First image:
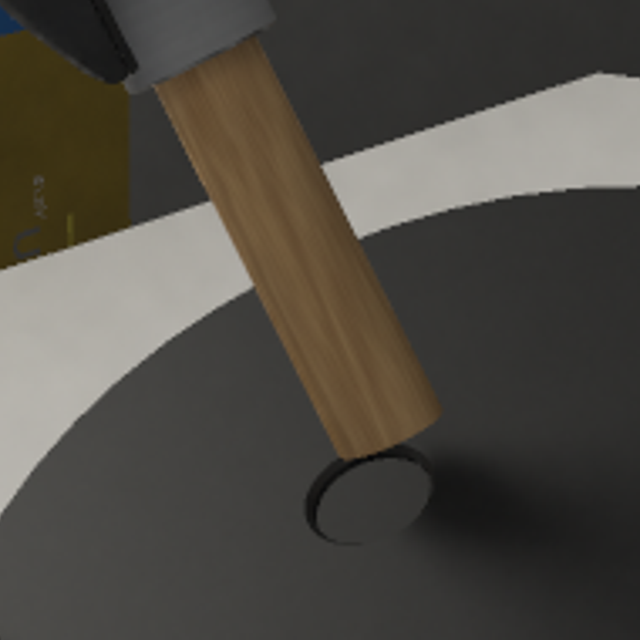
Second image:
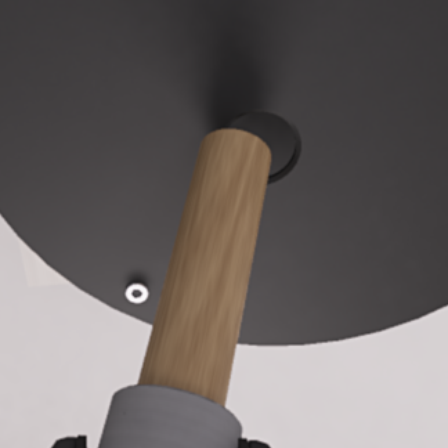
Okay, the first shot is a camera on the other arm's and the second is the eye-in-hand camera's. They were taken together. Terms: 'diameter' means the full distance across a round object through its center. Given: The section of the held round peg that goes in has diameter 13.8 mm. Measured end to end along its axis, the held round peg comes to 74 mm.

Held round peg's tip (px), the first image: (390, 432)
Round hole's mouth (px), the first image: (368, 493)
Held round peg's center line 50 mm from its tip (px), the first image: (209, 70)
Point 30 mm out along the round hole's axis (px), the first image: (279, 324)
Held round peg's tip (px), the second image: (235, 153)
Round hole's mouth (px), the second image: (259, 148)
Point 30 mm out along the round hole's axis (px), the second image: (279, 222)
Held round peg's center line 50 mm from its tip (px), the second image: (179, 403)
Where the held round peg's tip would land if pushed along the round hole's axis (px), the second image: (232, 139)
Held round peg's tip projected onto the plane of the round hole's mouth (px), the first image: (409, 470)
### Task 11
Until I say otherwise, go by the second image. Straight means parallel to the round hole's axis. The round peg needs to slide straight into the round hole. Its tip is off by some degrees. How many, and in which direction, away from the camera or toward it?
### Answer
22 degrees, toward the camera.
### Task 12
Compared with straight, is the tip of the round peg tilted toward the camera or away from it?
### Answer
The tip is tilted 22° toward the camera.
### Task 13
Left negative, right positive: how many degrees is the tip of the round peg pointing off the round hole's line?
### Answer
19°
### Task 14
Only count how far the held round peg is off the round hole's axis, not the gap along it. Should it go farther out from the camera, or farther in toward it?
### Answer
Farther out from the camera, 3 mm.
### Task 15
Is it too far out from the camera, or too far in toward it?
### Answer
Too far in toward the camera, 3 mm.
